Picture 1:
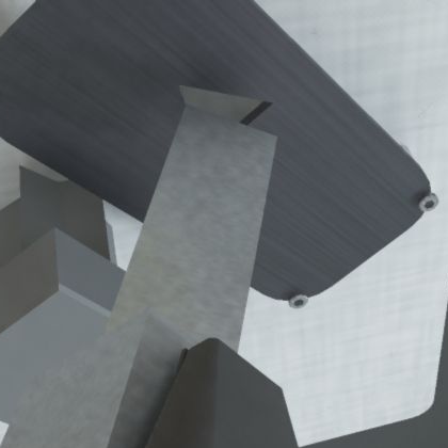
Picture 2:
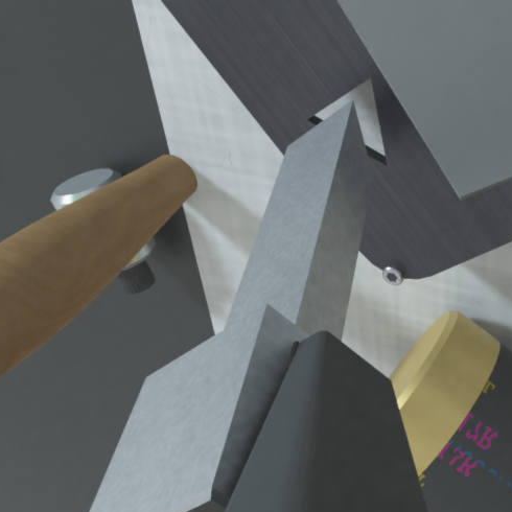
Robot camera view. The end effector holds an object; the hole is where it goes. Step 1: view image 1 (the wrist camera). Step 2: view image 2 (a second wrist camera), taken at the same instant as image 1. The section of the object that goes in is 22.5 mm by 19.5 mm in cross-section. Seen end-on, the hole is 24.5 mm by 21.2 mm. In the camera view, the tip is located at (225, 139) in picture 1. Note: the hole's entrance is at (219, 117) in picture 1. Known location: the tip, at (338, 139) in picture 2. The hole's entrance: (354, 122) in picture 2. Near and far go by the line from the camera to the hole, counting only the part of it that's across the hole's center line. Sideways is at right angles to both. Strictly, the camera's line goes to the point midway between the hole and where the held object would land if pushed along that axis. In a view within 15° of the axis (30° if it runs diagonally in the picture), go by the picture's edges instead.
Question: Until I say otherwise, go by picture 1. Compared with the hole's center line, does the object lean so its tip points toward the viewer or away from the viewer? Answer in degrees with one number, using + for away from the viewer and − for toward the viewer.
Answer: 7.8
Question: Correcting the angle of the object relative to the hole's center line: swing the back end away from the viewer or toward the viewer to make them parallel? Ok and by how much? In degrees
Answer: 7.8° away
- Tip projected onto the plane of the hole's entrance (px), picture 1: (218, 116)
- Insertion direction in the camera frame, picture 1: [-0.30, -0.72, 0.62]
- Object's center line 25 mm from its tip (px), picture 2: (322, 199)
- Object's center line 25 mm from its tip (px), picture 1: (209, 201)
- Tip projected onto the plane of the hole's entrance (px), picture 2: (355, 123)
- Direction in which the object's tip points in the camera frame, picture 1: [0.00, -0.68, 0.73]
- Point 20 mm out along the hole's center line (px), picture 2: (318, 156)
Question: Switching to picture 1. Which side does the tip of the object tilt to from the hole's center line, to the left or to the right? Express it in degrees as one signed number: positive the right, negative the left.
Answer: 17.1
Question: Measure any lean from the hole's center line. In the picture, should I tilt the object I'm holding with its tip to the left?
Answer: Yes
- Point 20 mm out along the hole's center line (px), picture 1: (234, 166)
